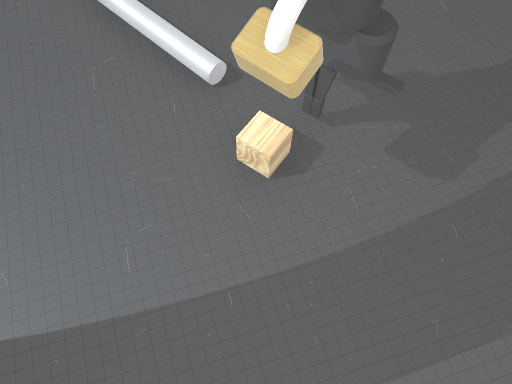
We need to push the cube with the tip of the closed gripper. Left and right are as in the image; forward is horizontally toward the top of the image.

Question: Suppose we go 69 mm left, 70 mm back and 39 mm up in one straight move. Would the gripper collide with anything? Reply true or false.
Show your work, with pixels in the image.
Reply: Path of the gripper's tip: (311, 112) to (232, 152)
Height above the table: 15 mm to 55 mm
After 39 mm, a finger hits the cube at (276, 120).
Answer: true
